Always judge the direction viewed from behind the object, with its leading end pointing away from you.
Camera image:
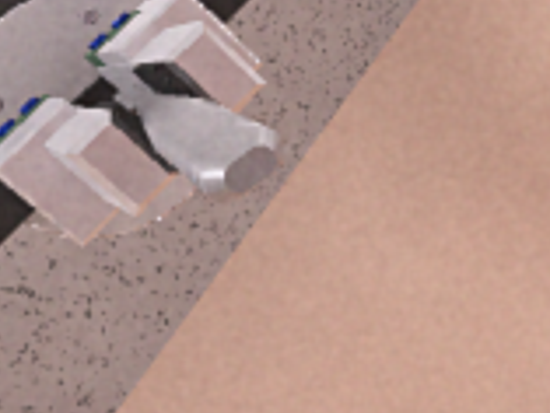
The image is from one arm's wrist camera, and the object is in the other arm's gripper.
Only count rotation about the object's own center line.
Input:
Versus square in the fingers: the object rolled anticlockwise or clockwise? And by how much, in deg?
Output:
Anticlockwise, 9°
